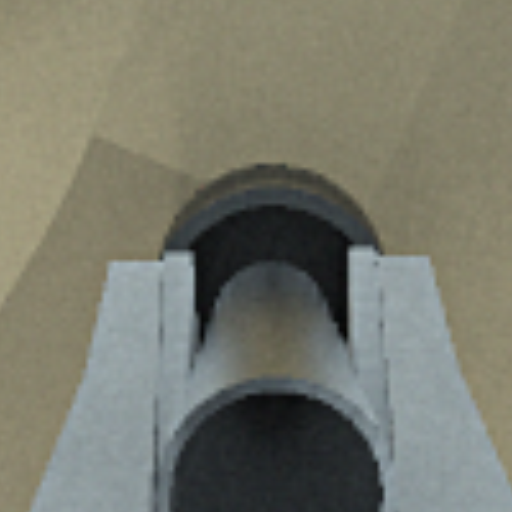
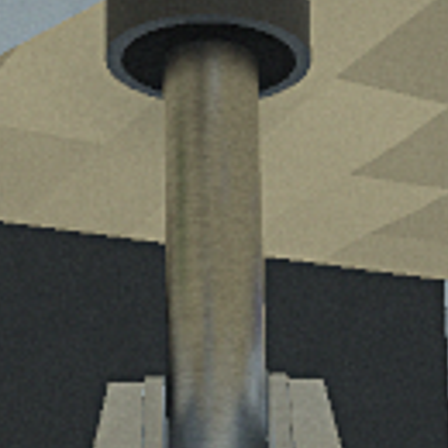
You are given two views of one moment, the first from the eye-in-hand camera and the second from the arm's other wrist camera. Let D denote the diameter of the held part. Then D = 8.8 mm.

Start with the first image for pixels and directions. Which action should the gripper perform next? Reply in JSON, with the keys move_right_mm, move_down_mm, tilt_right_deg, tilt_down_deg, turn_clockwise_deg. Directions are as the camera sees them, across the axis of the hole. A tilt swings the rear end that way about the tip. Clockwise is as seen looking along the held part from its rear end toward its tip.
{"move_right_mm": 0.2, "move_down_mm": -0.7, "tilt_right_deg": 0, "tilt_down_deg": 0, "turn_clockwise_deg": 0}

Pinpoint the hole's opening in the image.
(273, 309)

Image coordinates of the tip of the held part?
(271, 318)

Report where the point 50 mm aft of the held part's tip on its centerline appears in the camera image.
(273, 393)

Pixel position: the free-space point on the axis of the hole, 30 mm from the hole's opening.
(274, 345)

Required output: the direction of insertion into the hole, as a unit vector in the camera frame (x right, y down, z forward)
[-0.11, -0.05, 0.99]

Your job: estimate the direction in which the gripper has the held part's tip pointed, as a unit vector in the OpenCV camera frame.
[-0.11, -0.05, 0.99]

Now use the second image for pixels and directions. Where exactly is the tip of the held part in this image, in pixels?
(211, 61)

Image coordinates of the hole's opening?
(209, 62)

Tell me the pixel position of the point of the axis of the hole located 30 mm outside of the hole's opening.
(215, 375)

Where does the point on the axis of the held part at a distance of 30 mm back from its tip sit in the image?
(216, 375)

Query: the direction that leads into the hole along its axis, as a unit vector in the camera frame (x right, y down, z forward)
[-0.04, -0.98, 0.20]

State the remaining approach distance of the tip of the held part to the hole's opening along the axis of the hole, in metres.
0.0002 m

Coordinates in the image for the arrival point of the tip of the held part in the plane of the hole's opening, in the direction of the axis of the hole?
(211, 59)

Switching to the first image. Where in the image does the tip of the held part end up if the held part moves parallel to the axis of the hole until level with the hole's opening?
(271, 318)

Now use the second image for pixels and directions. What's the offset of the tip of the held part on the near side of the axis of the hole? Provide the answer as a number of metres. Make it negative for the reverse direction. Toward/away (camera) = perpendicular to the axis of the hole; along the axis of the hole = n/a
0.0007
